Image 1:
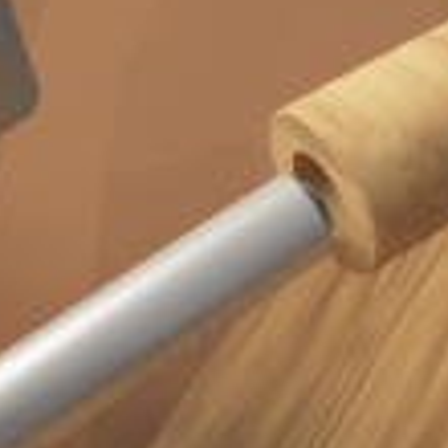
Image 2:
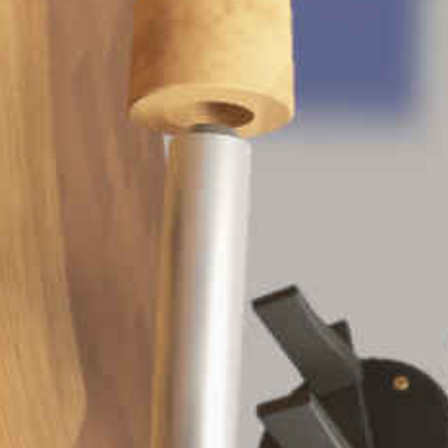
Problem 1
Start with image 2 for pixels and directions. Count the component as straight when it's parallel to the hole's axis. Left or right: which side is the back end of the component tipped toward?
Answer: Left

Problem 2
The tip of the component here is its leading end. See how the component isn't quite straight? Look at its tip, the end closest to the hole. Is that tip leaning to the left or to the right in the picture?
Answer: Right

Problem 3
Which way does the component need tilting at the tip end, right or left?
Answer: Left

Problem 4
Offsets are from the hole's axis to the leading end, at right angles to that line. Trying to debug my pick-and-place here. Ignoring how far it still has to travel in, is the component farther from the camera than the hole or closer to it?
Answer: Farther

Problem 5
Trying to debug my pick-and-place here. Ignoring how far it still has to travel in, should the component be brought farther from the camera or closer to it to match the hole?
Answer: Closer
